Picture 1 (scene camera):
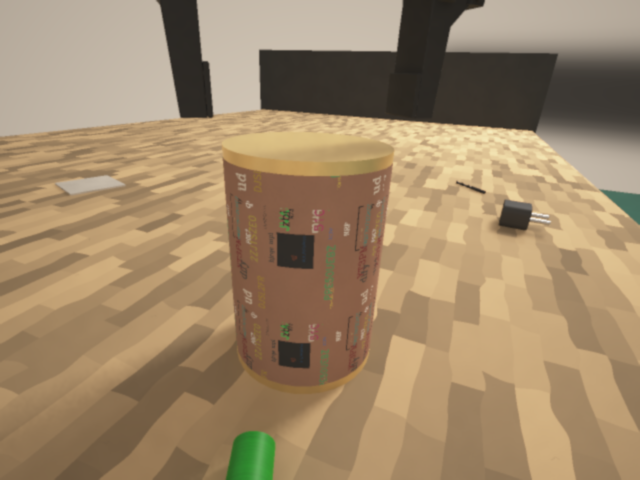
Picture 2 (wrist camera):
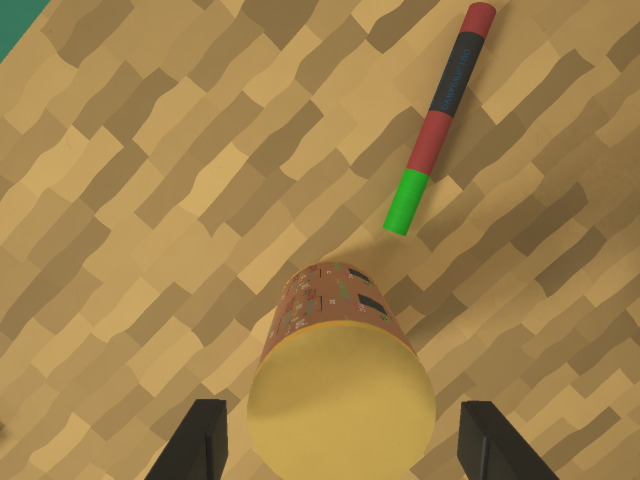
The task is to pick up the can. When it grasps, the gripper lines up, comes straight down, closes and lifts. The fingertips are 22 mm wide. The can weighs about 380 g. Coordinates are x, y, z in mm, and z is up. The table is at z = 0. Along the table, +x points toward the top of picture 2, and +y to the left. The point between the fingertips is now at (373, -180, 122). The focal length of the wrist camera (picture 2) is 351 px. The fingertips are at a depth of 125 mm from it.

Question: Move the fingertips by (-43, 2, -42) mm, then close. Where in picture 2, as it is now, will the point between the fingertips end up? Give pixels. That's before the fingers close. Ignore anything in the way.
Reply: (331, 447)

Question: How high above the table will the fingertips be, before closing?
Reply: 80 mm

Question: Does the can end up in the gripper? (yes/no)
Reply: no
